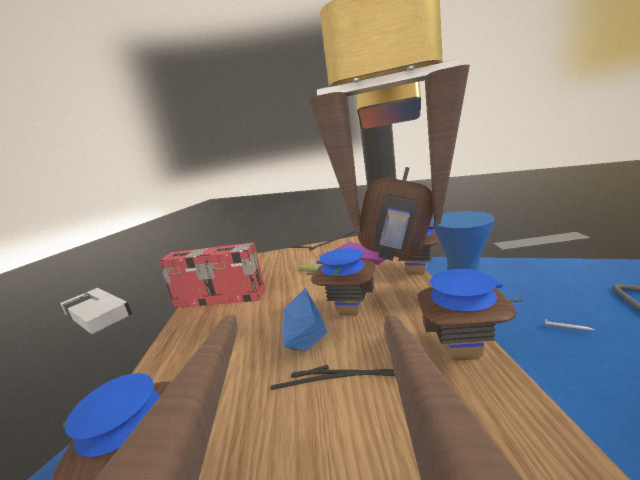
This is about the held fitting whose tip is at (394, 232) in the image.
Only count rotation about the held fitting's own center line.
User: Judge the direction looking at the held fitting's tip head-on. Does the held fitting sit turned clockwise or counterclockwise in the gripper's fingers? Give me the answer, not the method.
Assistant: Clockwise
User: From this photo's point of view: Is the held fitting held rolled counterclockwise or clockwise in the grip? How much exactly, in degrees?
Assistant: 18° clockwise
